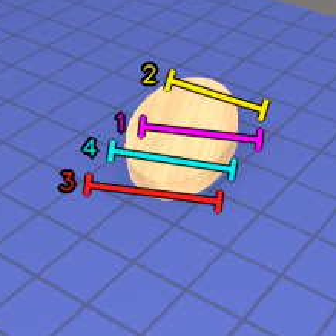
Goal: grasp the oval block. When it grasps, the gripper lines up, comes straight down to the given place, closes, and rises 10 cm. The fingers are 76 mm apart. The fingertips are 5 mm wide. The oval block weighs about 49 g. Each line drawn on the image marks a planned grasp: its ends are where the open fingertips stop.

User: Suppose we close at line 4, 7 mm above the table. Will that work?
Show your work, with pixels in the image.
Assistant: Open fingertips: (111, 150) and (232, 169)
Way in: clear.
The fingers overlap it by 6 mm from their tips.
Width at the pads: 59 mm
Once gripped, the pads press on it about 20° from head-on.
Weight: about 49 g
Center of mass: (183, 133), 29 mm horizontally from the middle of where it's gripped
The pads can hold that.
Answer: Yes.
